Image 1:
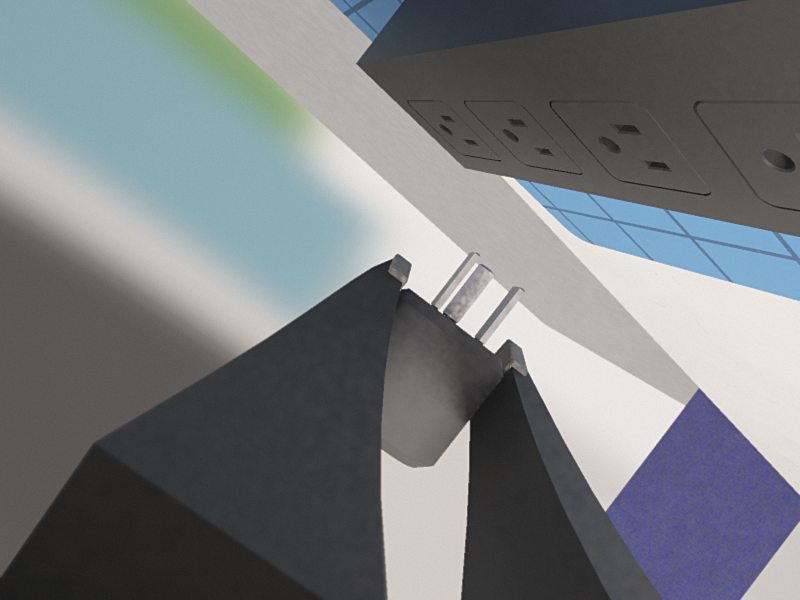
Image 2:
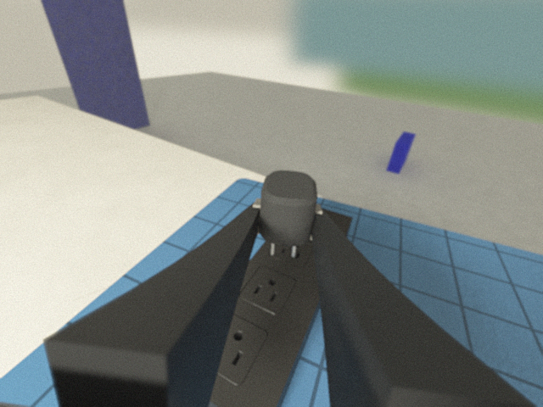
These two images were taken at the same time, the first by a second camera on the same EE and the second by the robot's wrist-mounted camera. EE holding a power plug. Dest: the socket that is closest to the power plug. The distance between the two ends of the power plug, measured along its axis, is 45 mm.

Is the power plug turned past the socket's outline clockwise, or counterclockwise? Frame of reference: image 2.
counterclockwise
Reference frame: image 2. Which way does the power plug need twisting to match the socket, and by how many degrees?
Clockwise, 21°
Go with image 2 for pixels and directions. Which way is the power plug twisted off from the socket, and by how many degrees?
Counterclockwise, 21°
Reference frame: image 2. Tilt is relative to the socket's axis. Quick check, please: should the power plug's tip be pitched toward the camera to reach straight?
No
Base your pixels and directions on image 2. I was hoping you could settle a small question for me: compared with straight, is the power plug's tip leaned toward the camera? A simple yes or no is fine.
Yes
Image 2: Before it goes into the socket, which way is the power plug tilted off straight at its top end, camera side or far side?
Far side
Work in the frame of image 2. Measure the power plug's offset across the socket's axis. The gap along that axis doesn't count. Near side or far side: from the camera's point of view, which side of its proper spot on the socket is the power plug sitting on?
Near side
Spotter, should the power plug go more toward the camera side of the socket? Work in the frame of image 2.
No
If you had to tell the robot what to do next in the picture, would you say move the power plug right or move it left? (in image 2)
I'd say move it left.
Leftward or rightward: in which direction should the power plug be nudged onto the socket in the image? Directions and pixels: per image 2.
Leftward
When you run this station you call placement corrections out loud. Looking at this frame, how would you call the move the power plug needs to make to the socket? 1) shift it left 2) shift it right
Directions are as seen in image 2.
1
